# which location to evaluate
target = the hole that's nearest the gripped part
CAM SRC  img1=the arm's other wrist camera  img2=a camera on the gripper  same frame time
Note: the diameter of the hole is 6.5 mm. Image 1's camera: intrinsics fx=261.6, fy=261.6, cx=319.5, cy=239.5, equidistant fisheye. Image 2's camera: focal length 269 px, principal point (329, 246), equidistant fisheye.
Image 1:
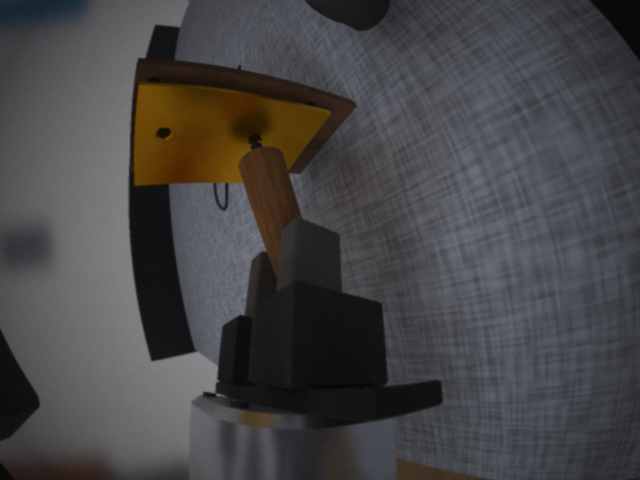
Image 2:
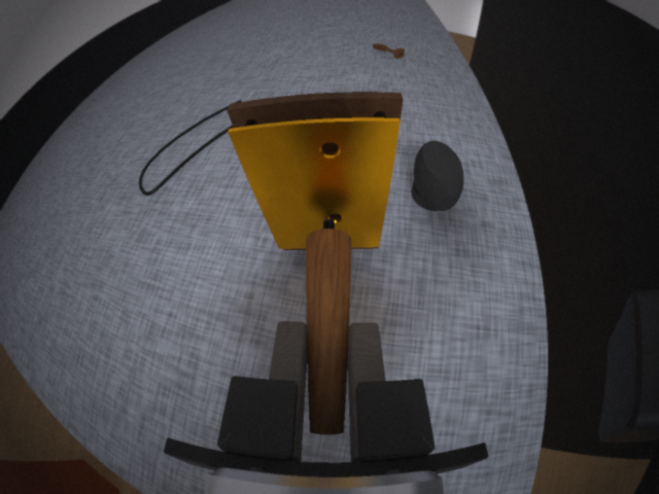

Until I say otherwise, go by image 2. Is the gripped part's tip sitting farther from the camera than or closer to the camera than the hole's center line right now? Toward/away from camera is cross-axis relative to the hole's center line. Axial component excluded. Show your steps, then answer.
Image 2: tip at (328, 221), hole at (335, 218)
Image 1: tip at (256, 145), hole at (255, 139)
Let g be the gap along the axis, d the offset away from image 2's camera, and s the offset to the right in image 2
s ≈ -3.3 mm
In image 2 it looks 1.9 mm out along the axis: 0.82 g + 0.57 d + 0.01 s = 1.9
In image 1 it looks -0.4 mm across the axis (right is positive): 0.81 d + 0.59 s = -0.4
Solving: g = 1.0 mm, d = 1.9 mm
Answer: Farther

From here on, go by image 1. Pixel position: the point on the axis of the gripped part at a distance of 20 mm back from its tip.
(265, 176)

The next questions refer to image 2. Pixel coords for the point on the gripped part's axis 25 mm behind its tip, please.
(328, 266)

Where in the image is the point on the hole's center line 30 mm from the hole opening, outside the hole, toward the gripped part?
(335, 272)

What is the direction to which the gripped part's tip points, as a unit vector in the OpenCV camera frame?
[0.01, -0.88, 0.48]

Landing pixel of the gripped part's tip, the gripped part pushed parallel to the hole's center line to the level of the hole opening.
(328, 220)

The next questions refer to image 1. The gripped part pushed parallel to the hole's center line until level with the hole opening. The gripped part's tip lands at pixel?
(255, 144)

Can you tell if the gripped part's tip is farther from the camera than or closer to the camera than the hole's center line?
Farther

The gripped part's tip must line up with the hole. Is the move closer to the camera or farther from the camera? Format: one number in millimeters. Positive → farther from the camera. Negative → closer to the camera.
-3.8
